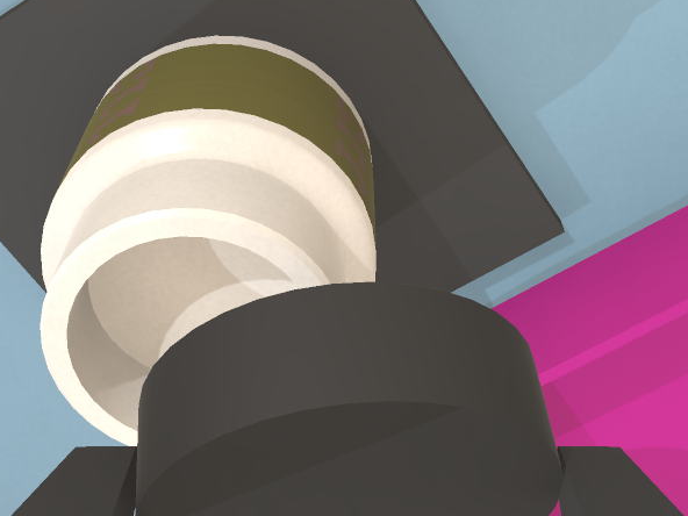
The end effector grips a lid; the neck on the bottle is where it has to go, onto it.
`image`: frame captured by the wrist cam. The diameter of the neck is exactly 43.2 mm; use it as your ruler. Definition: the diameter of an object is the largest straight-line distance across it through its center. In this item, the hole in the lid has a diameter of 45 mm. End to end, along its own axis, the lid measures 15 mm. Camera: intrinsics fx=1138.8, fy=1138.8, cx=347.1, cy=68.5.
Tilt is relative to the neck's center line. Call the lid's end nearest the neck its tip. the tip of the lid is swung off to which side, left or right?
left

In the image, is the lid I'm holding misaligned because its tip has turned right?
No

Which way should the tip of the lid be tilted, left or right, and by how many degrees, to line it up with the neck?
Right, 8 degrees

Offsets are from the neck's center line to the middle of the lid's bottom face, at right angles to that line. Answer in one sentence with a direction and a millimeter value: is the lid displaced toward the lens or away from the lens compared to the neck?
It is displaced 8 mm toward the lens.

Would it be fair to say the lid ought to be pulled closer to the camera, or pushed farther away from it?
pushed

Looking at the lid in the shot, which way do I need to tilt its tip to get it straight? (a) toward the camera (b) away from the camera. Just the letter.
b

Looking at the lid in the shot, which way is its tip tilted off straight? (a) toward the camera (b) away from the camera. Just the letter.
a

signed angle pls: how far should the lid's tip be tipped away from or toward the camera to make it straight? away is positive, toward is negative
+20°

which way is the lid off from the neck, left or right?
right
